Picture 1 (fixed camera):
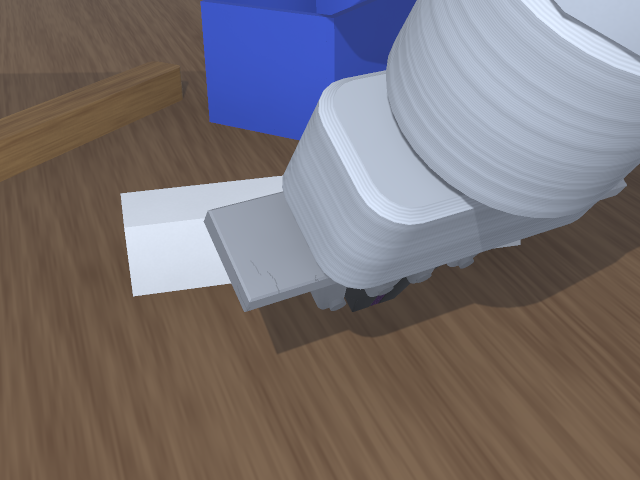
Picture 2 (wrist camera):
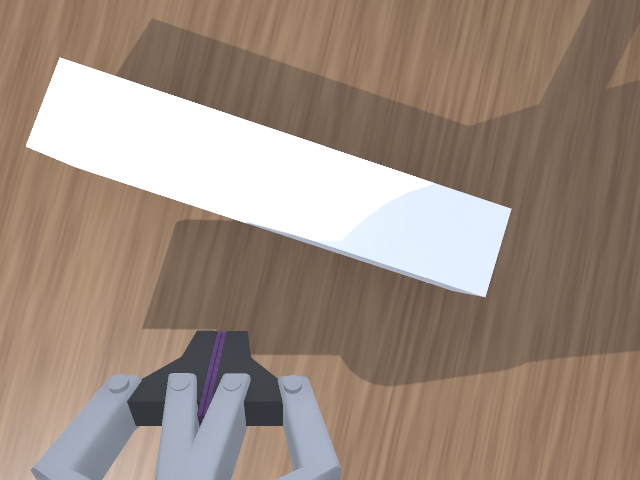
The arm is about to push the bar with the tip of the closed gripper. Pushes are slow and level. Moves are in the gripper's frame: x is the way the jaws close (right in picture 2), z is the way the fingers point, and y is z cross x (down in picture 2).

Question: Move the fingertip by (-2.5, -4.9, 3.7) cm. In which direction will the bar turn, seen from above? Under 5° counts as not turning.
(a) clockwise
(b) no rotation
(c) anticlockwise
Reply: a
